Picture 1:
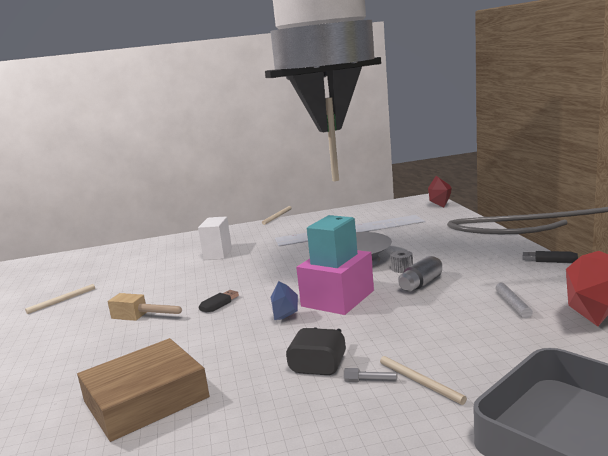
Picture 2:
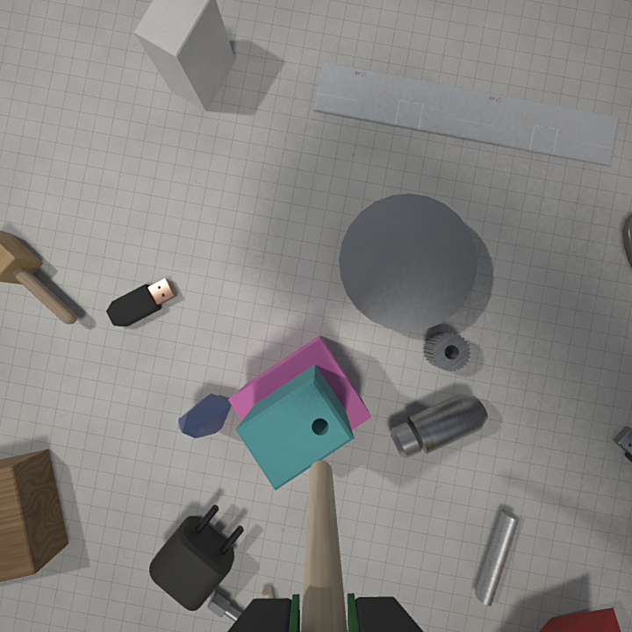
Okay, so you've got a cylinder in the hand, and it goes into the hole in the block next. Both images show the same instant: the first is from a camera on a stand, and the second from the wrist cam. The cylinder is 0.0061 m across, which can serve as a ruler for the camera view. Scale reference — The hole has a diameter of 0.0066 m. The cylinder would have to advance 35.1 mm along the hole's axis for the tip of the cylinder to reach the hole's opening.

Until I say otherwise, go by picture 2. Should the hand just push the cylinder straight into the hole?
Yes. It's lined up and straight, so guide it straight in.
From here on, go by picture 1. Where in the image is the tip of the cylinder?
(335, 180)
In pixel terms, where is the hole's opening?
(339, 218)
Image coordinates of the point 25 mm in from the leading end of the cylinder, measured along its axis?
(333, 152)
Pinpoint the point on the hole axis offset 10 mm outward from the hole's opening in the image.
(338, 207)
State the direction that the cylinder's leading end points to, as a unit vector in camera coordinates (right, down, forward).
[0.10, 0.95, 0.31]
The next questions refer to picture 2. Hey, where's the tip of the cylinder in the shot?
(320, 471)
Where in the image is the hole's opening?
(320, 426)
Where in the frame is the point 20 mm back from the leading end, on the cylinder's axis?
(321, 519)
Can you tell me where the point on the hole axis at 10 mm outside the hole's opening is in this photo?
(320, 436)
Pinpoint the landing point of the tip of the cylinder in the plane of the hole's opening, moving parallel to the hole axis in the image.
(320, 426)
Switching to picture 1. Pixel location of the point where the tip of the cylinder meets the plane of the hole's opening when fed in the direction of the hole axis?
(339, 218)
